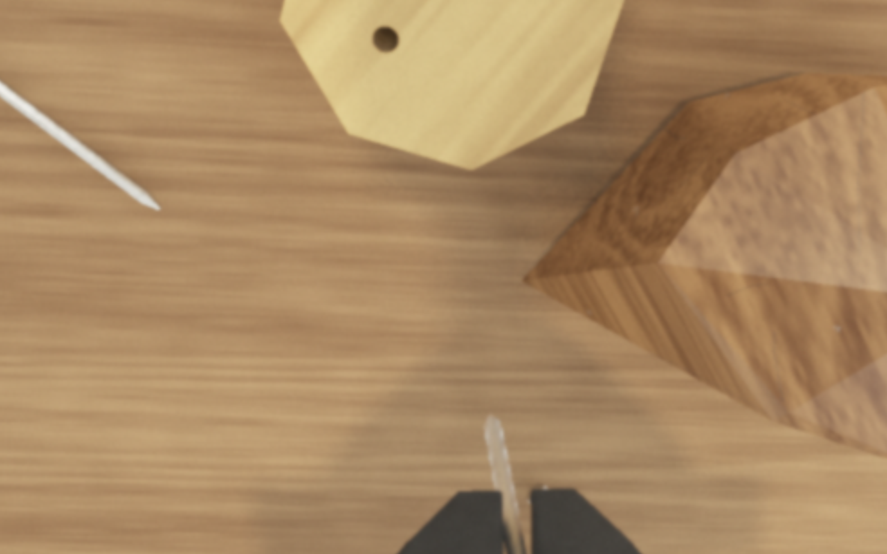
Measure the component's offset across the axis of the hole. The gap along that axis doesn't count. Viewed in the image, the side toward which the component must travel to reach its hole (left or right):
Left
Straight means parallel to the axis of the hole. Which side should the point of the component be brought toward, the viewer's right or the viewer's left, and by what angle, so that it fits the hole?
The viewer's right, 4°
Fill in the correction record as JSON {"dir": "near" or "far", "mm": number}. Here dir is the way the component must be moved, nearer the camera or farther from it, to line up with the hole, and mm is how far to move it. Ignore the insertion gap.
{"dir": "near", "mm": 30.6}
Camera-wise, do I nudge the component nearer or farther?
nearer
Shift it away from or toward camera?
Toward
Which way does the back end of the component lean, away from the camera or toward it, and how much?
Toward the camera, 6 degrees.
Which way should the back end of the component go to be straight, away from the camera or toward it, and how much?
Away from the camera, 6 degrees.
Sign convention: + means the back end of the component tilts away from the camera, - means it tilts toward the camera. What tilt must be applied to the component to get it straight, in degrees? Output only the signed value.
+6
